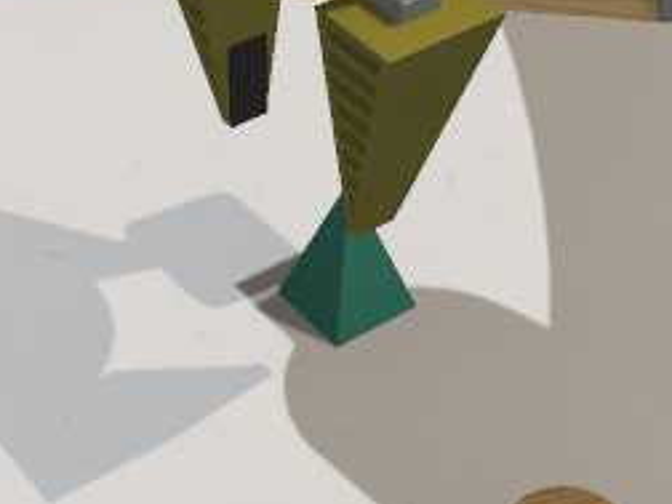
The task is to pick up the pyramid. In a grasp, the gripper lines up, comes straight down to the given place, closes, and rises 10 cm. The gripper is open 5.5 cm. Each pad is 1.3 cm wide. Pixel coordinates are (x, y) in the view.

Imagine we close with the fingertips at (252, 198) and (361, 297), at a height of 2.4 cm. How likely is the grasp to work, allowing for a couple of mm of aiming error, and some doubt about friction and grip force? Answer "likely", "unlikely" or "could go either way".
could go either way
